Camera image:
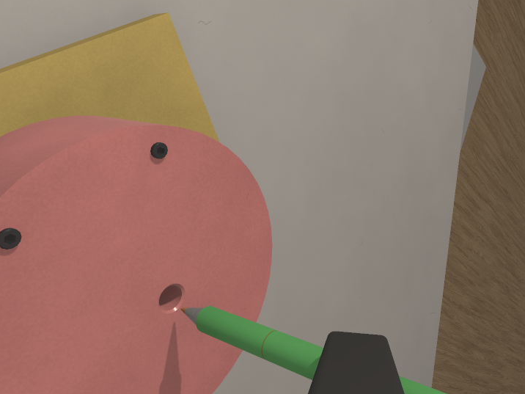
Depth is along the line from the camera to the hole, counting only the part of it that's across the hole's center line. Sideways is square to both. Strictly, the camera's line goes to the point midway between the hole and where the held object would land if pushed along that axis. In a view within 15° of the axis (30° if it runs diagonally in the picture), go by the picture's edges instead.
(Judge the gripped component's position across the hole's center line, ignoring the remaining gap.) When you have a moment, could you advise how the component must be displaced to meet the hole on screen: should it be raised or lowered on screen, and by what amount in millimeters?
Raised, 1.3 mm
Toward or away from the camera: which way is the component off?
Away from the camera
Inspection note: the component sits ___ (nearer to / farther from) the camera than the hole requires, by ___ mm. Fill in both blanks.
Farther from, 2.6 mm
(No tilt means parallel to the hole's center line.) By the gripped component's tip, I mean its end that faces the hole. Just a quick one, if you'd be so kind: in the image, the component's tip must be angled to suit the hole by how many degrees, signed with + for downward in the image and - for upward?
-3°
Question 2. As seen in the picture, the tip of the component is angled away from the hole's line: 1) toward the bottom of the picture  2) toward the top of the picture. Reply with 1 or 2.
1
